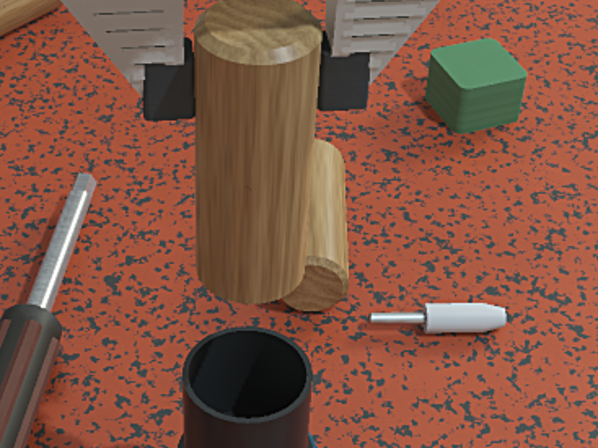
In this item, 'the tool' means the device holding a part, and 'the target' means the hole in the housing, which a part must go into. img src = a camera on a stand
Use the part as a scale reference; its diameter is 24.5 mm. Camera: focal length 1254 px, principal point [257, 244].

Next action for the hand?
It's lined up and straight, so guide it straight in.
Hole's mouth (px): [247, 372]
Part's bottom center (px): [250, 272]
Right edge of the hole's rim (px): [306, 374]
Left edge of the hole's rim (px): [188, 371]
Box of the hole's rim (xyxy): [188, 330, 306, 418]
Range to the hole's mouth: 30.5 cm
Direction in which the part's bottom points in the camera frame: [-0.03, 0.75, 0.66]
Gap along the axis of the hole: 33.2 mm
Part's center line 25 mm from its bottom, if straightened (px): [252, 185]
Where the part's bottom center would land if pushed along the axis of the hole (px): [247, 372]
